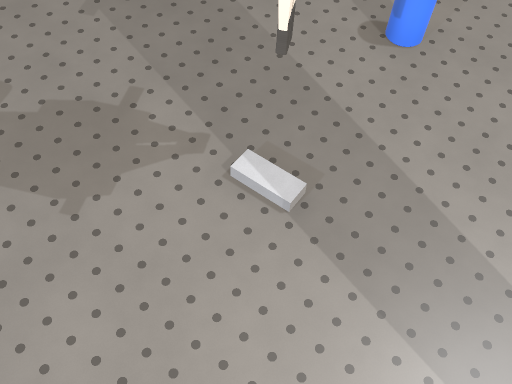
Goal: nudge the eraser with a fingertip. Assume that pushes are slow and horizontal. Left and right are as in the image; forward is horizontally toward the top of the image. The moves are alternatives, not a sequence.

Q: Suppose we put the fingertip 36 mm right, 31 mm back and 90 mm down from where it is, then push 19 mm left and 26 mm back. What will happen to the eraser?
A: It slides, and turns clockwise by about 25° (seen from above).

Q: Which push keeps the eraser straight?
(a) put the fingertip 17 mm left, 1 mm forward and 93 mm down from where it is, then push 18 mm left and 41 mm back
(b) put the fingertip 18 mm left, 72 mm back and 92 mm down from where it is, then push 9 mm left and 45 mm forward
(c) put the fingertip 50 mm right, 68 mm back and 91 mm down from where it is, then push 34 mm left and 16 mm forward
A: (c)

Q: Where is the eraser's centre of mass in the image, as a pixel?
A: (268, 179)

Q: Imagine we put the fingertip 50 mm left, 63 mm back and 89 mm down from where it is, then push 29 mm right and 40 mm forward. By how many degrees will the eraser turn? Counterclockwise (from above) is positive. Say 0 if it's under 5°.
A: -40

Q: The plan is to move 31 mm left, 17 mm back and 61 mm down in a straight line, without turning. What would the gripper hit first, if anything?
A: Nothing

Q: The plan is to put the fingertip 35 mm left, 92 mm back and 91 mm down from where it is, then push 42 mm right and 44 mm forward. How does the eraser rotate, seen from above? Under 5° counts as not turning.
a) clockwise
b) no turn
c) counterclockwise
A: c

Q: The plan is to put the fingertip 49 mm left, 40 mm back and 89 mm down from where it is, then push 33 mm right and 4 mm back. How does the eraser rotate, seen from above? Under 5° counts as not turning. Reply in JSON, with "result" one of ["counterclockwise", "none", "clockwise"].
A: {"result": "clockwise"}

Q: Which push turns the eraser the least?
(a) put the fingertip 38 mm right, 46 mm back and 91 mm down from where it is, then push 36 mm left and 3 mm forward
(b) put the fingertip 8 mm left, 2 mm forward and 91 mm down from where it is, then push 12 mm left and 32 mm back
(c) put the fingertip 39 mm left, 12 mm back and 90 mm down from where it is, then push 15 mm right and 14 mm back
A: (c)
